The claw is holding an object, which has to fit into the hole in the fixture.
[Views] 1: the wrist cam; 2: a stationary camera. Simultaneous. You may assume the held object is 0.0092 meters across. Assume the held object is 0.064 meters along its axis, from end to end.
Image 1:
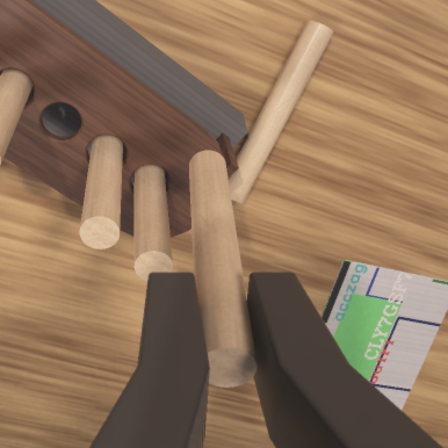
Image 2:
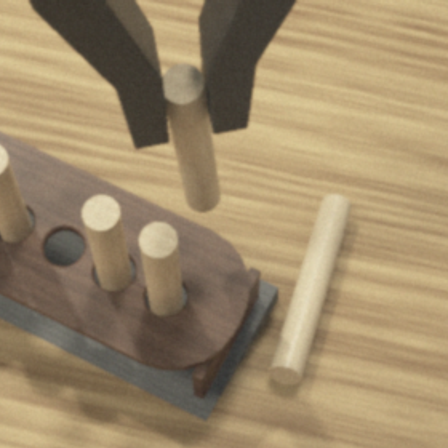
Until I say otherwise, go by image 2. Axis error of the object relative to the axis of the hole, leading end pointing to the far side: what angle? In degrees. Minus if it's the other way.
1

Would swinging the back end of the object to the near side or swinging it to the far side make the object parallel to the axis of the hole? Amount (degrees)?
far side, 1°

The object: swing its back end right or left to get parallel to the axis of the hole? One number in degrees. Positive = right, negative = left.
3

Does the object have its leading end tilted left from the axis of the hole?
no

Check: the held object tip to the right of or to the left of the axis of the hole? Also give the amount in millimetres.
right, 39 mm
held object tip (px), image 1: [207, 166]
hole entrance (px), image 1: [61, 122]
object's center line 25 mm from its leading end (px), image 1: [213, 224]
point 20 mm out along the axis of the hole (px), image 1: [52, 155]
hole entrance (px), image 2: [63, 246]
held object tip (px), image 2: [203, 195]
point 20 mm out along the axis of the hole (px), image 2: [54, 217]
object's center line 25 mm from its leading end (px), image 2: [195, 156]
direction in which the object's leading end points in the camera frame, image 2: [0.14, 0.21, 0.97]
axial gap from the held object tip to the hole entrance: 22 mm
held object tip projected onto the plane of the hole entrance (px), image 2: [204, 228]
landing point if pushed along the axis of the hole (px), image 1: [199, 129]
